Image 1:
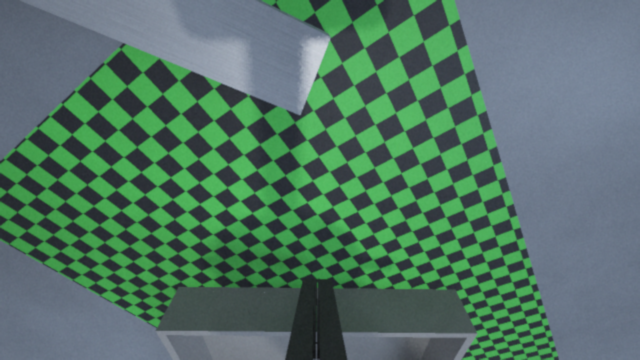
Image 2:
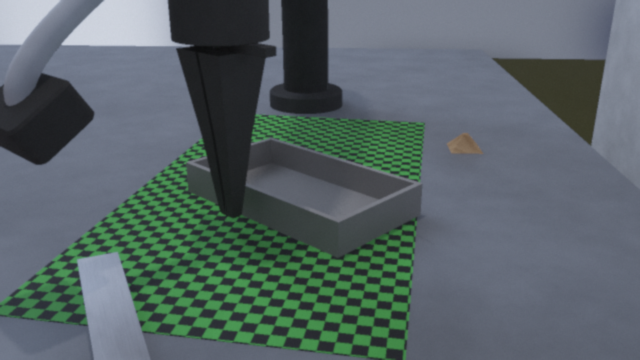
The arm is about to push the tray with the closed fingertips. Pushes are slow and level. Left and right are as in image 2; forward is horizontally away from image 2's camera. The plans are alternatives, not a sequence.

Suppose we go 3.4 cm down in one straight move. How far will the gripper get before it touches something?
About 1.2 cm

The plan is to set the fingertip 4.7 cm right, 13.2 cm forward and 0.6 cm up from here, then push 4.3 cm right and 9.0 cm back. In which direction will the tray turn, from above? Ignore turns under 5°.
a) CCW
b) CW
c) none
b

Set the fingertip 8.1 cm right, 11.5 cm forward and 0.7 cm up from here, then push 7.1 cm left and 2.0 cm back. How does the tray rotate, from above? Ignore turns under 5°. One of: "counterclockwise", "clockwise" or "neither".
counterclockwise

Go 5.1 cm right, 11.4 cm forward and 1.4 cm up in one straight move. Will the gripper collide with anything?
Yes.

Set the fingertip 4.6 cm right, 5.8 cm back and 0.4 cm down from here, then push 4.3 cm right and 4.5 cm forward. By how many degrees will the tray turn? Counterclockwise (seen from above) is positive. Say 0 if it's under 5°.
17

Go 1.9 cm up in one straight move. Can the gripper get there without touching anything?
Yes.

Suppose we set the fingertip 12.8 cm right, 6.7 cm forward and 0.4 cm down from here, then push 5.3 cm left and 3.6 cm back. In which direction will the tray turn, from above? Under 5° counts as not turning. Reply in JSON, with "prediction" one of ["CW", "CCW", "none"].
{"prediction": "CW"}

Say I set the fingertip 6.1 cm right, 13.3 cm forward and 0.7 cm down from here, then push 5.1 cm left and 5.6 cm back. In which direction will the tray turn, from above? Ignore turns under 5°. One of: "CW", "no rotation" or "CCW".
CCW

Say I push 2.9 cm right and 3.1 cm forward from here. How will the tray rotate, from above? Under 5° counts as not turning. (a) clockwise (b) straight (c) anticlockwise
b

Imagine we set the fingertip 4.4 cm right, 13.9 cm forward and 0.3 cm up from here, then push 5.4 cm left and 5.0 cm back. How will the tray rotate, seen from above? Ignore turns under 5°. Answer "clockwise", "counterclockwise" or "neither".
counterclockwise

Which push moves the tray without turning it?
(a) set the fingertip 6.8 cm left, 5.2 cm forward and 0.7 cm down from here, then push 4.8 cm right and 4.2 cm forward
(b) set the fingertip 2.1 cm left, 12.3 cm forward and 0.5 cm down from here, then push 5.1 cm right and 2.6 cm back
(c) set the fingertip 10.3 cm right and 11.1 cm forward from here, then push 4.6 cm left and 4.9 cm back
(c)

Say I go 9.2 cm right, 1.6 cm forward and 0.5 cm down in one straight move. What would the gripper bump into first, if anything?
The tray

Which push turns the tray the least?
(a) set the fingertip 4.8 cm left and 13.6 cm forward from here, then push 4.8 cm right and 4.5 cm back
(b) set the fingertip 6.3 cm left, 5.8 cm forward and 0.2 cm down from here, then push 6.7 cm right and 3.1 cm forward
(a)
